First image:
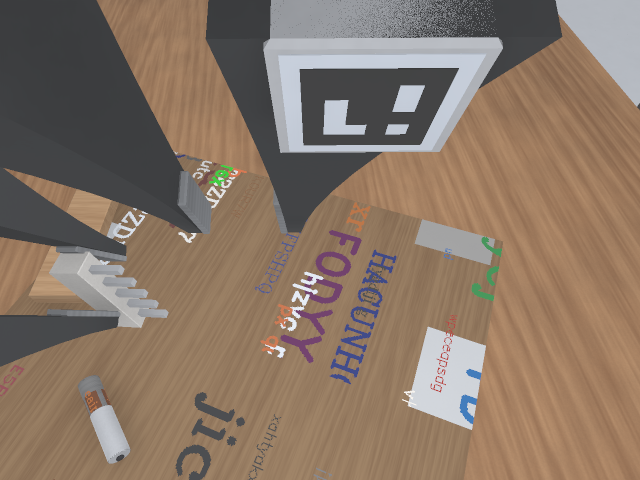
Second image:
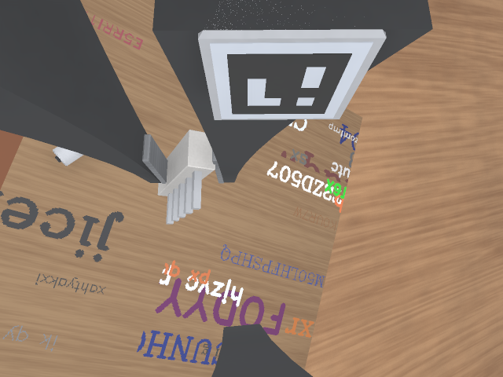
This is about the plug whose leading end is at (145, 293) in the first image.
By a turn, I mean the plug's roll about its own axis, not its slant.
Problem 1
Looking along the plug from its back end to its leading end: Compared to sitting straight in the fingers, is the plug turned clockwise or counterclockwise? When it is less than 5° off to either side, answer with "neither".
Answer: counterclockwise

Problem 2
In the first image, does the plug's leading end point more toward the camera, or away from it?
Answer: toward
